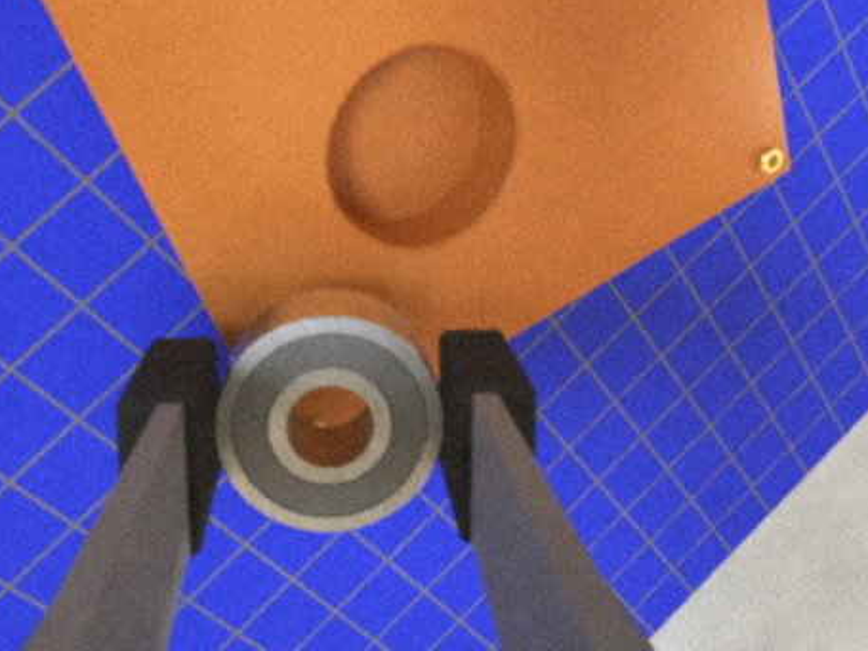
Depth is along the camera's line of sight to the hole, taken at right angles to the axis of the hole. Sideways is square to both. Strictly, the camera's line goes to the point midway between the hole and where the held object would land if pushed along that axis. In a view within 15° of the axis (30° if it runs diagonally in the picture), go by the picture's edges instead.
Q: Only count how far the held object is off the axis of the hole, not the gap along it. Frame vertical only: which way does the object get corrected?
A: Toward the top
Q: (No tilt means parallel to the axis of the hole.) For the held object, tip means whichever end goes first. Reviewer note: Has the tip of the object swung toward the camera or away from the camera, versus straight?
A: The tip has swung 20° away from the camera.
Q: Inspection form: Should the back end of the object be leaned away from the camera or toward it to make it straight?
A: The back end should be leaned 20° away from the camera.
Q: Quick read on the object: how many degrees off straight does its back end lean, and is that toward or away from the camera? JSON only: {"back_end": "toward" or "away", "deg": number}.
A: {"back_end": "toward", "deg": 20}
